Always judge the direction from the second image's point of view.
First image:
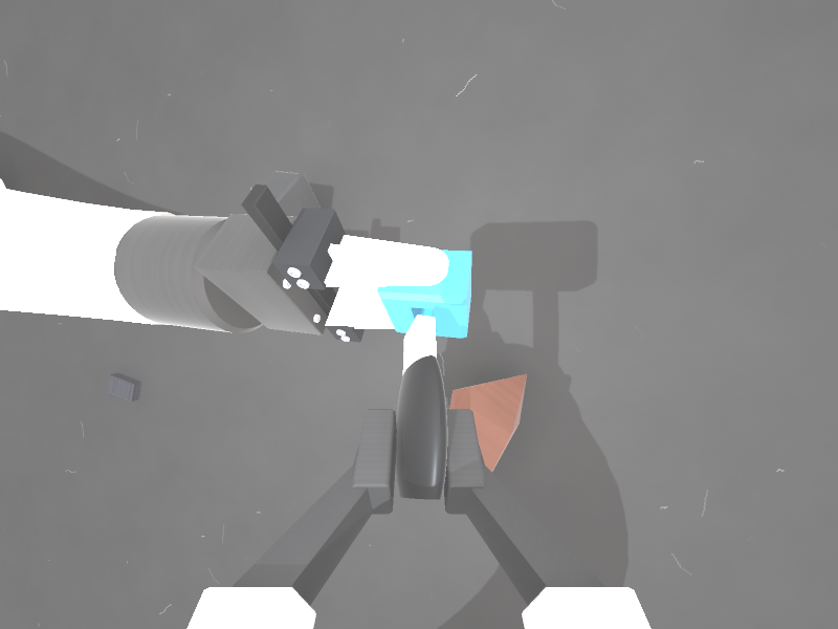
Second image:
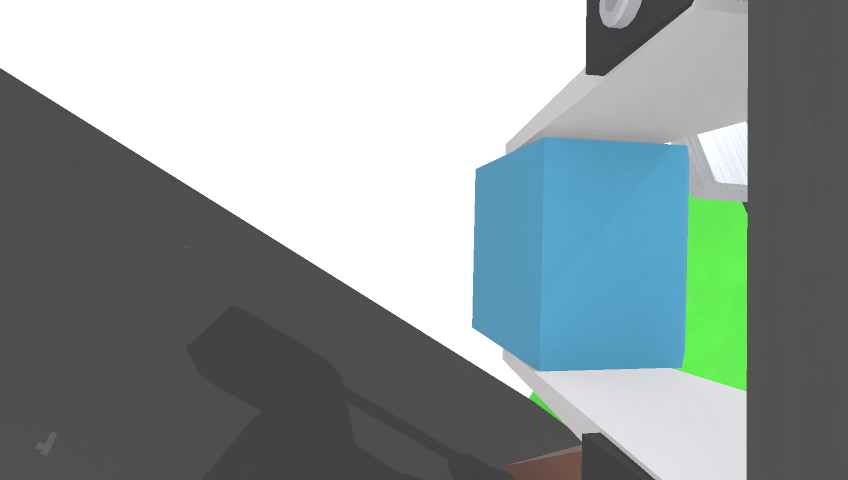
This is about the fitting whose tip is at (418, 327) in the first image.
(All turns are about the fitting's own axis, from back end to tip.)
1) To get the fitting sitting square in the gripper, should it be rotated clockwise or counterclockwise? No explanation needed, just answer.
Clockwise
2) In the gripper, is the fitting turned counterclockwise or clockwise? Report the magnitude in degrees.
Counterclockwise, 17°
